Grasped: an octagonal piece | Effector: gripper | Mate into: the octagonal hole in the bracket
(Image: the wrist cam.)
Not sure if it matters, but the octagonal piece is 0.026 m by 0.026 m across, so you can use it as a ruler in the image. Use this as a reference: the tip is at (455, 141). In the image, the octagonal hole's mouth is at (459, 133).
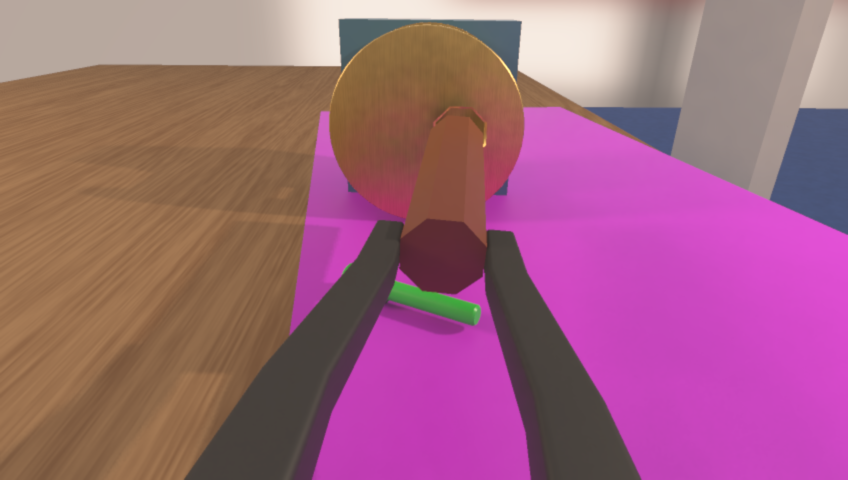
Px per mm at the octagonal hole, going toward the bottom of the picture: 1.8
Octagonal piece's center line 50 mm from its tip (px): (451, 179)
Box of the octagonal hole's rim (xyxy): [435, 108, 485, 158]
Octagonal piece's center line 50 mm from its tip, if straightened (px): (458, 171)
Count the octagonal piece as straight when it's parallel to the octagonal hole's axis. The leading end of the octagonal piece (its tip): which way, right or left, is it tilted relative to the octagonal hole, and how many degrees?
Right, 3°
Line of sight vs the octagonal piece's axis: 18°
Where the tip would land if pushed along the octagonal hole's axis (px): (454, 131)
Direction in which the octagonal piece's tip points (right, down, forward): [0.09, -0.48, 0.87]
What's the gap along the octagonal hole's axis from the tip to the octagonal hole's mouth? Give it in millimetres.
Hard to tell when looking along the axis: about 10 to 39 mm. A side view would settle it.
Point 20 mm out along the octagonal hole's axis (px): (461, 142)
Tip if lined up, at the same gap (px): (461, 143)
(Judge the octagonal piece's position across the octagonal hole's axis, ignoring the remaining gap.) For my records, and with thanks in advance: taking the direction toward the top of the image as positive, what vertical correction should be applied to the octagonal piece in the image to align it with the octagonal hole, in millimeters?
-1.0 mm
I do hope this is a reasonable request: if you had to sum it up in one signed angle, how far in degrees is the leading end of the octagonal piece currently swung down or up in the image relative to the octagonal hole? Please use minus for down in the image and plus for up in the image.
+4°
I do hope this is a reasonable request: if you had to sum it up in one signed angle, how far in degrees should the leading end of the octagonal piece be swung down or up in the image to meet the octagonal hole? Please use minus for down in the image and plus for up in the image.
-4°
